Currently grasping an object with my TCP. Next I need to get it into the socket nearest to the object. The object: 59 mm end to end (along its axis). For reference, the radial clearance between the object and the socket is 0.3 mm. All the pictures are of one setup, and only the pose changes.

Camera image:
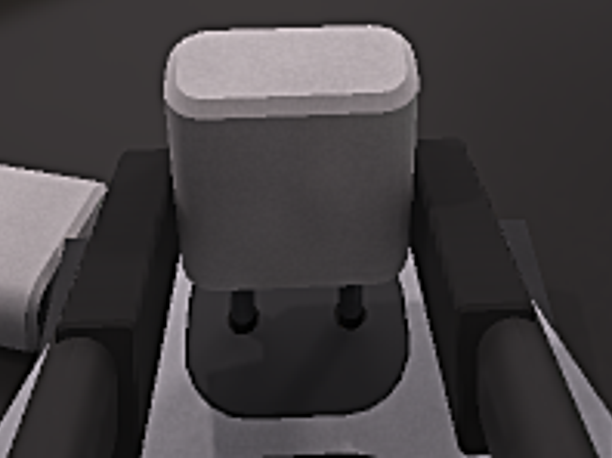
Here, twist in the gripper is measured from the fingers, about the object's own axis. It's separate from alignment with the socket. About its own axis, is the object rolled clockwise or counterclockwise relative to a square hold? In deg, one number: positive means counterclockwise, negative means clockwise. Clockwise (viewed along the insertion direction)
0.0

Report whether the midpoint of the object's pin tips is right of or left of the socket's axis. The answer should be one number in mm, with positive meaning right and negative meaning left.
0

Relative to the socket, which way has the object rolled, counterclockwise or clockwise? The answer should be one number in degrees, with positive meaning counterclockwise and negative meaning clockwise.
0.0

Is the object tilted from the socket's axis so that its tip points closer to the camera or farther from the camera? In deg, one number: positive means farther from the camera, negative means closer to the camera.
0.0

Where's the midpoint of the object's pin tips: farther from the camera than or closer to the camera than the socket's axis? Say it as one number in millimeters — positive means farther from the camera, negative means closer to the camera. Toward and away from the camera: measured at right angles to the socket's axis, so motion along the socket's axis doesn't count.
0

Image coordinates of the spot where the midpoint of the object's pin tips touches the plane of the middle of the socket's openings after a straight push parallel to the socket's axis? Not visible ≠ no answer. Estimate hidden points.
(296, 315)

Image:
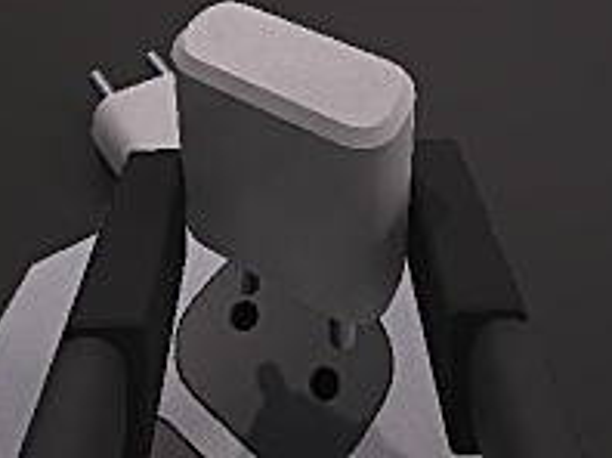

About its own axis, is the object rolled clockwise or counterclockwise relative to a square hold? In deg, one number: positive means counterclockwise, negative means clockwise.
-30.6

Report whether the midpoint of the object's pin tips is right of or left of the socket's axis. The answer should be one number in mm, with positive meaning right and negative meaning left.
2

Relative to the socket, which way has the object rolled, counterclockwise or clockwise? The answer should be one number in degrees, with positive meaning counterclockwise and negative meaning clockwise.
9.0

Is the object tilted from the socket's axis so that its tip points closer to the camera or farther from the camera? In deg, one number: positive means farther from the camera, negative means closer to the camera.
0.0

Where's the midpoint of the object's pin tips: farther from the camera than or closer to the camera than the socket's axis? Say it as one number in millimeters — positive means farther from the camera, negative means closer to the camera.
-1

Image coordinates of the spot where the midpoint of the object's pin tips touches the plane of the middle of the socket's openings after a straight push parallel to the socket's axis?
(294, 353)

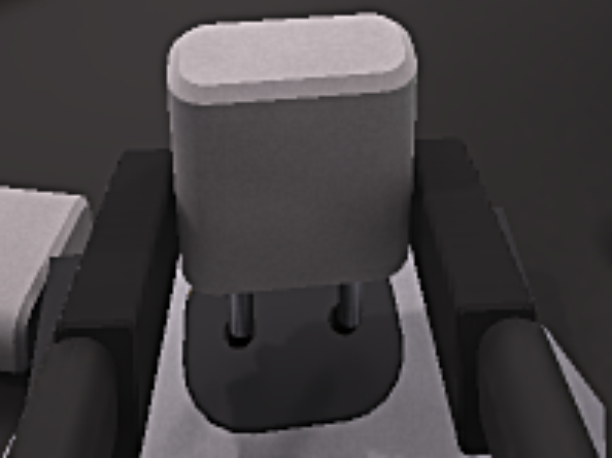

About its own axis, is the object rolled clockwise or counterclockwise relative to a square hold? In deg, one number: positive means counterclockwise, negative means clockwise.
3.2

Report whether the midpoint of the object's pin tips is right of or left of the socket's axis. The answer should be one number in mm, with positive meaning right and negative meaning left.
1

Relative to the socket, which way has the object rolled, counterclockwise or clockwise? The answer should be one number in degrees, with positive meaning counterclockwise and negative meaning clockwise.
-1.1

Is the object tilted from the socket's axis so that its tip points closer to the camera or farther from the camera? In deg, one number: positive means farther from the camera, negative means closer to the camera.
-6.6

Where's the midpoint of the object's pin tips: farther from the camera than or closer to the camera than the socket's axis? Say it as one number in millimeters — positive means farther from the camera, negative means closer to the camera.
-3

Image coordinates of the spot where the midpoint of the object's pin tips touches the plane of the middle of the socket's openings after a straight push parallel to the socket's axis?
(296, 342)

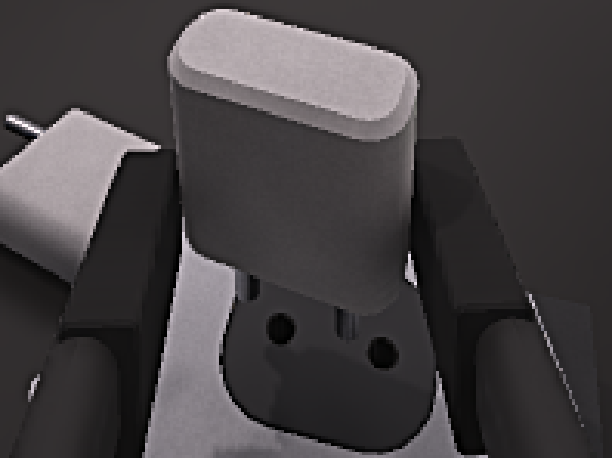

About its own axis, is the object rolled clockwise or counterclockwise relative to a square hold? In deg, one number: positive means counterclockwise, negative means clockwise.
-22.5

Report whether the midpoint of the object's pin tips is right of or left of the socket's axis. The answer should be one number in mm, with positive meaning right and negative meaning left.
-6

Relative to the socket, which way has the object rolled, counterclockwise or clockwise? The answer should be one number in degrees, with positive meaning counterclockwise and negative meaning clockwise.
-8.2

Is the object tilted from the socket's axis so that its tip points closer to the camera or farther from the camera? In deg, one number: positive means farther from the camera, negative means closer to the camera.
-0.4

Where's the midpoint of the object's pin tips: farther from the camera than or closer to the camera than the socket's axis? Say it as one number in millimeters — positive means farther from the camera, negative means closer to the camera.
-1

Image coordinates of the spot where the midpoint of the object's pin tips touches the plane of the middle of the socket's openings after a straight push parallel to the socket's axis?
(295, 345)

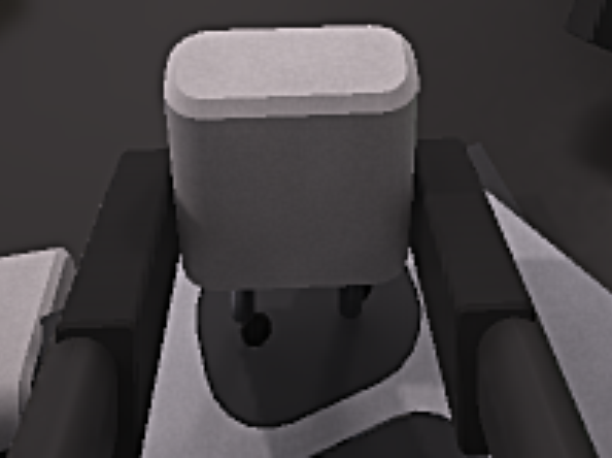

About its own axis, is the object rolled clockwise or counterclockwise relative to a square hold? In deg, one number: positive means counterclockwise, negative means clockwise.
0.0

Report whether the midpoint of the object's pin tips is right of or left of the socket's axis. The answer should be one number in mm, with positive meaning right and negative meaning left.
-2

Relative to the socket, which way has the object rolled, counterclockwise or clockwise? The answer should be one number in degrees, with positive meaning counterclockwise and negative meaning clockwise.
-16.4

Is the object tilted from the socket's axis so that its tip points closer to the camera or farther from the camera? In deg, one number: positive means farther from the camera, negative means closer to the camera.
-1.1

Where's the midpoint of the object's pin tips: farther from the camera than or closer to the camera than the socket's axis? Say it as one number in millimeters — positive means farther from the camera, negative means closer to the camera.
-1

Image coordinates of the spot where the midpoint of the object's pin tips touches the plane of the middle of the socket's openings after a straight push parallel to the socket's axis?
(297, 314)
